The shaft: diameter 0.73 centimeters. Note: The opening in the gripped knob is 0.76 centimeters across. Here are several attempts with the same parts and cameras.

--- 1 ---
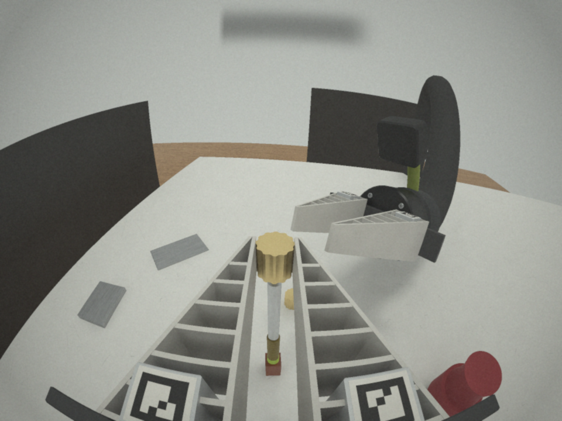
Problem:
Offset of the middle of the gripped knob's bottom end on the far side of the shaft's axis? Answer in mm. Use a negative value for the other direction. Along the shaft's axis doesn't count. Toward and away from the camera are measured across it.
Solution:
0
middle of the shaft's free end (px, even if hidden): (274, 279)

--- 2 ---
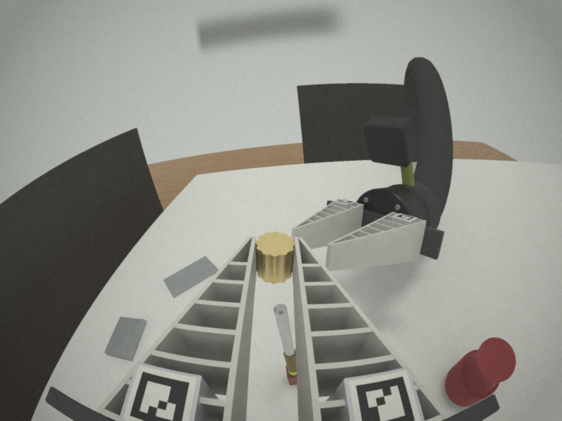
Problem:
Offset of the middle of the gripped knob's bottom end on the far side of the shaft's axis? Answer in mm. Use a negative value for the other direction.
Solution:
5
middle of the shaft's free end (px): (279, 307)
